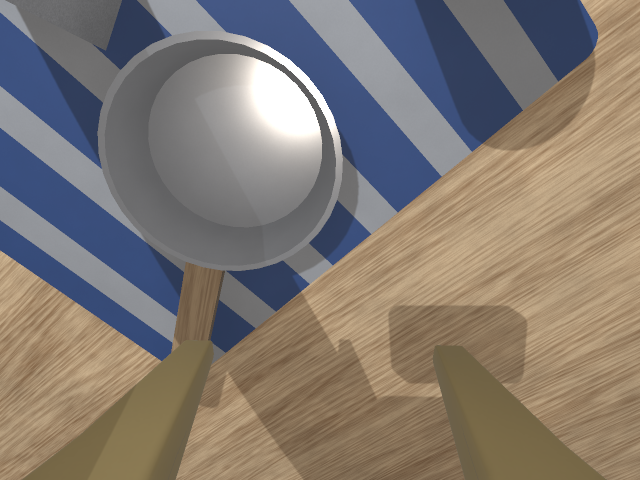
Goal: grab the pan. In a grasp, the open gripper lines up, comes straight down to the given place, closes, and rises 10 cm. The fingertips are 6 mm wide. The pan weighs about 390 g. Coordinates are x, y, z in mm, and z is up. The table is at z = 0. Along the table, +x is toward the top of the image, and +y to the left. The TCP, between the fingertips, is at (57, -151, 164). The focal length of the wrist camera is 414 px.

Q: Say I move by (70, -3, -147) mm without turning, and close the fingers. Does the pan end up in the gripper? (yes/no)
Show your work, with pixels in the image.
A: Open fingertips: (275, 42) and (390, 43)
Their height above the table: 18 mm
Way in: a finger hits the pan at (268, 49).
Answer: no
